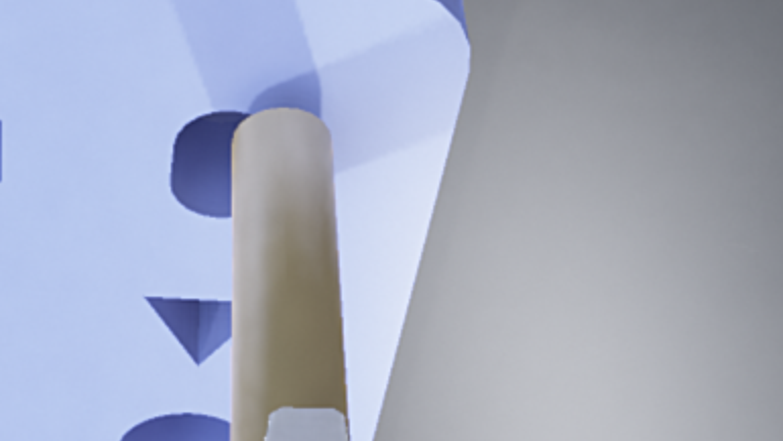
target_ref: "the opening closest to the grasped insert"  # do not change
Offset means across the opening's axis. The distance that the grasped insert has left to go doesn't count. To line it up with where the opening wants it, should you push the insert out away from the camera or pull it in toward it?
Push out
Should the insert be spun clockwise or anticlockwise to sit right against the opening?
clockwise
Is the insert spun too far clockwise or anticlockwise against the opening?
anticlockwise
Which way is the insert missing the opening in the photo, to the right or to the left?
It's missing it to the right.
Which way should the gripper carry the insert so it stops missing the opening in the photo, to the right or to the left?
It should carry it to the left.
